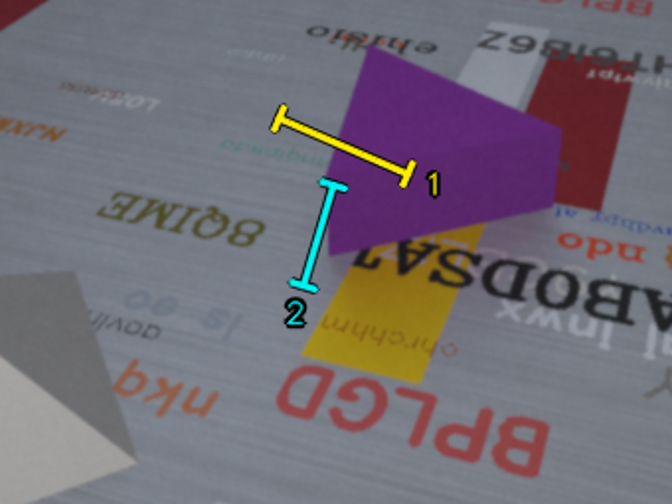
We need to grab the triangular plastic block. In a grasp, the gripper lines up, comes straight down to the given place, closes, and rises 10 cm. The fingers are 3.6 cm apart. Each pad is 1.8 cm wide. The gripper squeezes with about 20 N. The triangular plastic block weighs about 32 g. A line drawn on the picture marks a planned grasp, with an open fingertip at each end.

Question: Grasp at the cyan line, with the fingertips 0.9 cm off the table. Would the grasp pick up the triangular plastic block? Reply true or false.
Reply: false
